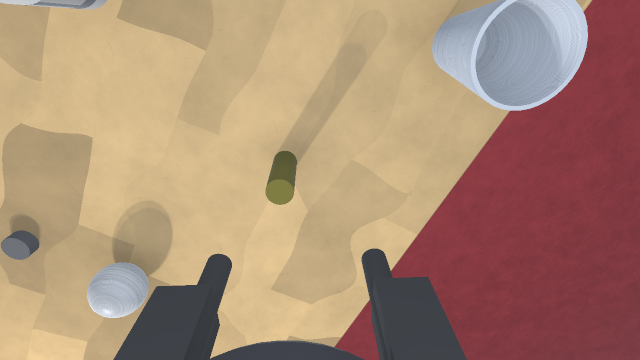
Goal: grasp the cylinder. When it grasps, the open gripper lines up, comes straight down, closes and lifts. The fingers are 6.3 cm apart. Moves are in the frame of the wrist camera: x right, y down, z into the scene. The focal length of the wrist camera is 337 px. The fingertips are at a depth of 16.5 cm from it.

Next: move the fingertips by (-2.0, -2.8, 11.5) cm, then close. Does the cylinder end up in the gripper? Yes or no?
Yes

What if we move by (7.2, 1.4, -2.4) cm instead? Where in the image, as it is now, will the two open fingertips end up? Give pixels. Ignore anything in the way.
(391, 309) and (541, 303)

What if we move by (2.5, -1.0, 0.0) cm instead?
(283, 242) and (411, 238)

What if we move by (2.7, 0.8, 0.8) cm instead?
(289, 274) and (411, 270)

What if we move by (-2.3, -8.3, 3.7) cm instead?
(209, 108) and (315, 106)

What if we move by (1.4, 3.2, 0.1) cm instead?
(262, 327) and (389, 323)

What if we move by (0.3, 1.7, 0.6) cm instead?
(240, 292) and (364, 288)

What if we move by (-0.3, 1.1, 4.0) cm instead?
(245, 263) and (348, 260)
